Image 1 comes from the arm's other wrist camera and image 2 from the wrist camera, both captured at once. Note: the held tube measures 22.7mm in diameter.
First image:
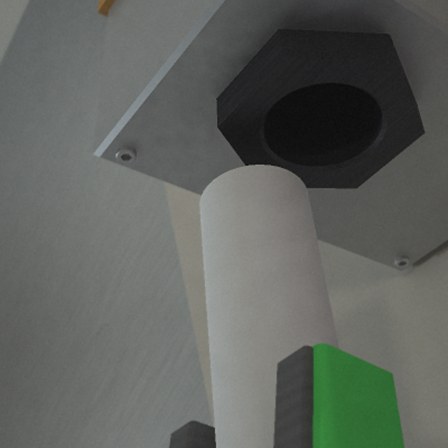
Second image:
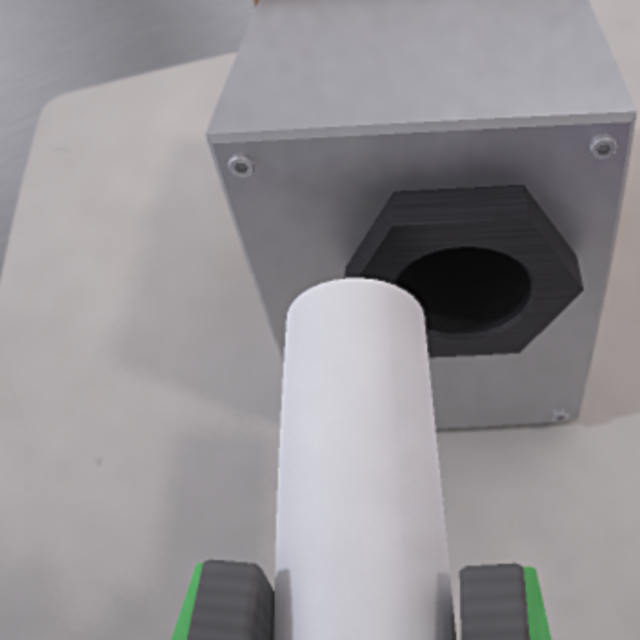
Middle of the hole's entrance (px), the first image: [323, 130]
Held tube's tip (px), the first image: [254, 202]
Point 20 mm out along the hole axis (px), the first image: [336, 207]
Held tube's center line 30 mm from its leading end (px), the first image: [271, 327]
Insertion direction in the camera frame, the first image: [-0.08, -0.78, 0.63]
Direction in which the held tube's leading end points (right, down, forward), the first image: [-0.13, -0.73, 0.67]
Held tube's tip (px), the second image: [355, 322]
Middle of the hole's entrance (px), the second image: [463, 297]
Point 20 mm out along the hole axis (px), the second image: [468, 392]
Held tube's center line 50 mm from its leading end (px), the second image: [364, 624]
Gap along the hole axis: 9.0 mm
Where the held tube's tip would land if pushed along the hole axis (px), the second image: [358, 282]
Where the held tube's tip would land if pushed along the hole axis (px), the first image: [251, 170]

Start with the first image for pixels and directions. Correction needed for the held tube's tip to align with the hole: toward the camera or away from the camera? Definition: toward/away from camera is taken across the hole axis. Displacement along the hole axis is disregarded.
Toward

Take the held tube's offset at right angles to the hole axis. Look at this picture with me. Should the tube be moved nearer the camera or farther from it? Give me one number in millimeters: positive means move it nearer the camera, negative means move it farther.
+9.9 mm

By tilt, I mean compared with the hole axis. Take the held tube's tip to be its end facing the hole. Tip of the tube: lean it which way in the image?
Right

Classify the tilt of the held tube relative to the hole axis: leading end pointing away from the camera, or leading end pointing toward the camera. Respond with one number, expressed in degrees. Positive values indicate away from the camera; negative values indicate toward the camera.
3

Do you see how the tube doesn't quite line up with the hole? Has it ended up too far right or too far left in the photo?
It's ended up too far left.
